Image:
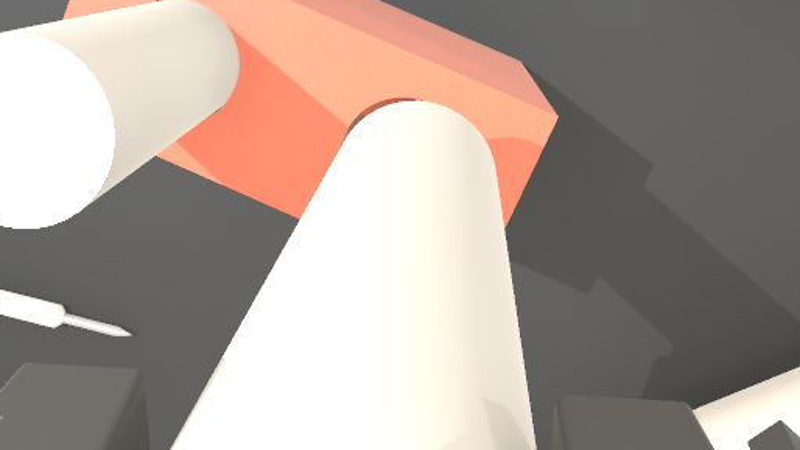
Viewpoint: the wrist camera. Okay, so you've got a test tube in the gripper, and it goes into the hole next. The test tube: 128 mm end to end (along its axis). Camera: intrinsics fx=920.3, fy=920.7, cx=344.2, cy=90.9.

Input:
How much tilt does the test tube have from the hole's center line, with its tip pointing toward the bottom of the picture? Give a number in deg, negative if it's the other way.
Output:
-1
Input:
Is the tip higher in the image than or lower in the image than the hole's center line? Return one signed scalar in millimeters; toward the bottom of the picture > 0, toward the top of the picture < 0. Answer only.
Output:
-6.3
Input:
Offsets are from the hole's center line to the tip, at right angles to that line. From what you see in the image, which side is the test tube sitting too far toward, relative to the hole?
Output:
The right
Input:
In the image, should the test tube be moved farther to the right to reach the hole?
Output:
No
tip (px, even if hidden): (415, 178)
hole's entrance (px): (403, 160)
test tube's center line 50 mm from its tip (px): (391, 304)
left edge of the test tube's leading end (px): (344, 176)
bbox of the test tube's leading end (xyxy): [344, 107, 488, 247]
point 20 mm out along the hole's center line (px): (398, 186)
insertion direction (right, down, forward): [0.10, -0.16, 0.98]
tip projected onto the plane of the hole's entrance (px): (420, 130)
